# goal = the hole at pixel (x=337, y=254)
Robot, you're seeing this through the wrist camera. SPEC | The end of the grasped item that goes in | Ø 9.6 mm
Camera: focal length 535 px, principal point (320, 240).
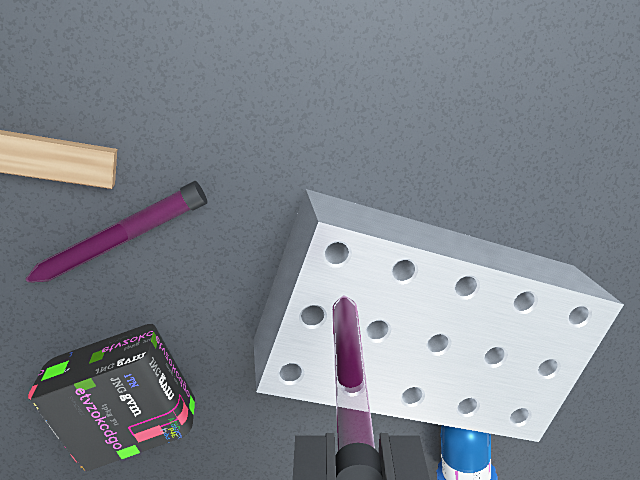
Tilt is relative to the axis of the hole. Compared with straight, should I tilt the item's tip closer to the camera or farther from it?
Closer to the camera.
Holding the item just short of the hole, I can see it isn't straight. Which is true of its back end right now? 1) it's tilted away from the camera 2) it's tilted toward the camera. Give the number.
2
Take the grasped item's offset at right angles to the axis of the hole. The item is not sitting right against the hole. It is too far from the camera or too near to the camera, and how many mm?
Too far from the camera, by 10.3 mm.
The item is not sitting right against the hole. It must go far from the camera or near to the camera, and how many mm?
Near to the camera, by 10.3 mm.
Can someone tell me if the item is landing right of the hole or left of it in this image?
It's landing left of it.
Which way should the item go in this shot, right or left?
It should go right.
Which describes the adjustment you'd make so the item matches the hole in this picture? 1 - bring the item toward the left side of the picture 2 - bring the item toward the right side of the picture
2
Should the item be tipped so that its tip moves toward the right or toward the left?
Its tip should move toward the left.
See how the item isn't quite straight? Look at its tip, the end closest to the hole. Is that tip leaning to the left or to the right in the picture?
Right
